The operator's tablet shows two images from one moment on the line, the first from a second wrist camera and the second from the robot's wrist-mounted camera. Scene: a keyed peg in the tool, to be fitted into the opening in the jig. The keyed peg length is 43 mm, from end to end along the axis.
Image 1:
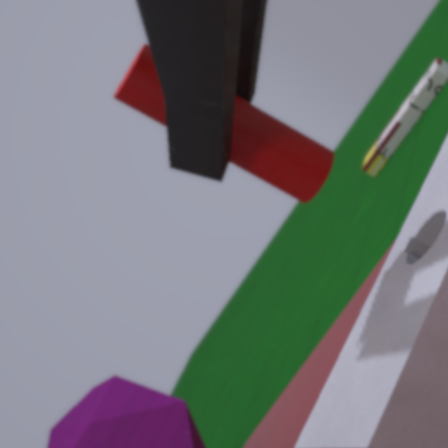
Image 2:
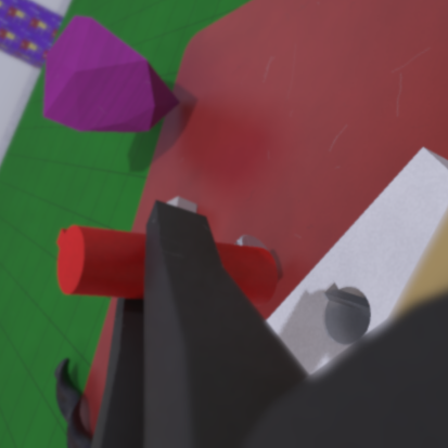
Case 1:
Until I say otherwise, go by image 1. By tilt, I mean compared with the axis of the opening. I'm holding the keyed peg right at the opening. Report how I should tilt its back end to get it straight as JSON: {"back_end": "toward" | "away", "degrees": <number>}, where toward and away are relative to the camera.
{"back_end": "away", "degrees": 9}
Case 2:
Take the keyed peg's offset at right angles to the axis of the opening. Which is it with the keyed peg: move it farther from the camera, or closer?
Move it closer to the camera, 3.6 mm.
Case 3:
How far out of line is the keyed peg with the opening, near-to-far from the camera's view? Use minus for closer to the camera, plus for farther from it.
+3.6 mm
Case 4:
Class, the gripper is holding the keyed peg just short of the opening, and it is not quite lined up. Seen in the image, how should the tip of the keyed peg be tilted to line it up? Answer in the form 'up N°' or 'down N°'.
down 5°
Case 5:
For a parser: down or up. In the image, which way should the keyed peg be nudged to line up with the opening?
up
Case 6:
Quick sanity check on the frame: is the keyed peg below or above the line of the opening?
Below
